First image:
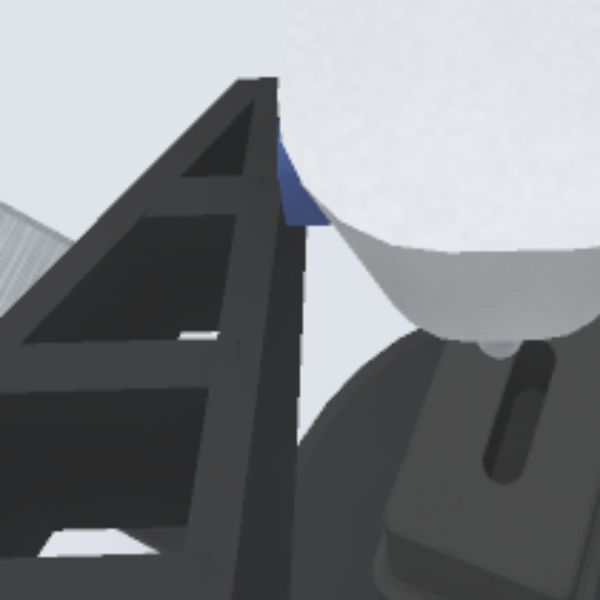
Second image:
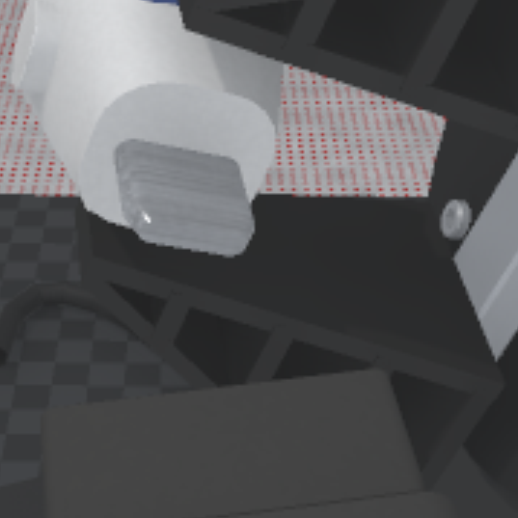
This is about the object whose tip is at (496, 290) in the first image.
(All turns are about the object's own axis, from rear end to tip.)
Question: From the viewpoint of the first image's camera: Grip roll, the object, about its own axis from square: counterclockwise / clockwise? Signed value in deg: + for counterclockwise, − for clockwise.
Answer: 0.0
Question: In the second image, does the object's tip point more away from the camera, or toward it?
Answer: toward
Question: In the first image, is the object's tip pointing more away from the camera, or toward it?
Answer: away
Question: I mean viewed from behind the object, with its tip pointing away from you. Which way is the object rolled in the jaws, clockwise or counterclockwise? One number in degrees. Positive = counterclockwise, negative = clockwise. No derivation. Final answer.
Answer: 0.0
